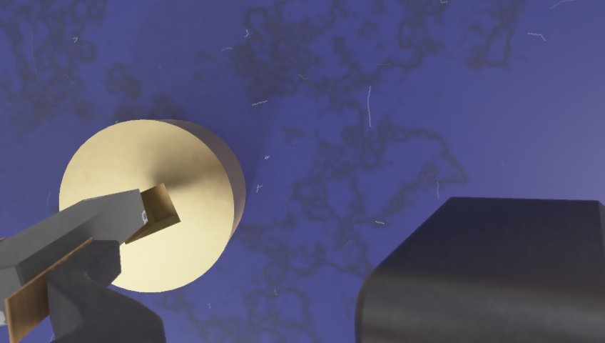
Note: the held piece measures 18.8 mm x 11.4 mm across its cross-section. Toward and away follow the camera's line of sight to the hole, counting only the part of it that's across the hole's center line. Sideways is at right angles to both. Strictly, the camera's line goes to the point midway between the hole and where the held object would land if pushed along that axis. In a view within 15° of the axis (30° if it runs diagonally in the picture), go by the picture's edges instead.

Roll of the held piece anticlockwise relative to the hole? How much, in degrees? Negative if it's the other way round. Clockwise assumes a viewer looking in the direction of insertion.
-11

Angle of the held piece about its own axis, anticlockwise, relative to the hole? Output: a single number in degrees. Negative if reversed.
-11

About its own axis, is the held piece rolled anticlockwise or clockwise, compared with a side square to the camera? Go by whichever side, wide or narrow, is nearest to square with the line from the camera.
Clockwise
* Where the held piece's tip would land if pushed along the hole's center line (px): x=146, y=195

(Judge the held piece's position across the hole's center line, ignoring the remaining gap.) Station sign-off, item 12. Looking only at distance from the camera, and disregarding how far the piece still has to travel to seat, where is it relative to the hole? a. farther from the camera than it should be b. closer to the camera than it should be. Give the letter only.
b

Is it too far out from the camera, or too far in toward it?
Too far in toward the camera, 5 mm.
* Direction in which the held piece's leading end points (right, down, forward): [0.00, -0.18, 0.98]
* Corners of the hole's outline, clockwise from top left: x=107, y=206, x=163, y=182, x=181, y=221, x=125, y=244

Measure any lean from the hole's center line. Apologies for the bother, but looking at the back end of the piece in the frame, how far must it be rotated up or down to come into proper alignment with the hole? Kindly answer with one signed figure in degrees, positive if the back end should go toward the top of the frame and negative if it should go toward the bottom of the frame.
+3°

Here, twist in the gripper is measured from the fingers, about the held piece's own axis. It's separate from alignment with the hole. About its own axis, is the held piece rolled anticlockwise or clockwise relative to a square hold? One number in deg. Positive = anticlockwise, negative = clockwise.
11
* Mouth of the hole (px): x=144, y=214
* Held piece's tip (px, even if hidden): x=116, y=210
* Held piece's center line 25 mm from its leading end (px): x=79, y=234
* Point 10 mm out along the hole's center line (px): x=135, y=219
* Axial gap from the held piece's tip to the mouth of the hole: 29 mm
